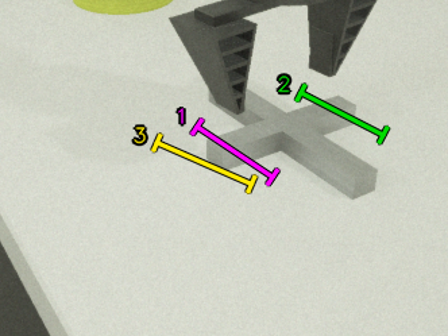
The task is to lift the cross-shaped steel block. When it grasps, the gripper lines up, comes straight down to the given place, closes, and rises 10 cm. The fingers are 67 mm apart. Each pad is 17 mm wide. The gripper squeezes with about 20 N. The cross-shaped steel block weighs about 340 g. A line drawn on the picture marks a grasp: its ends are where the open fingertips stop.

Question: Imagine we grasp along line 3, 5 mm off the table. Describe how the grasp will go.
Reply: It slips out as the fingers close.
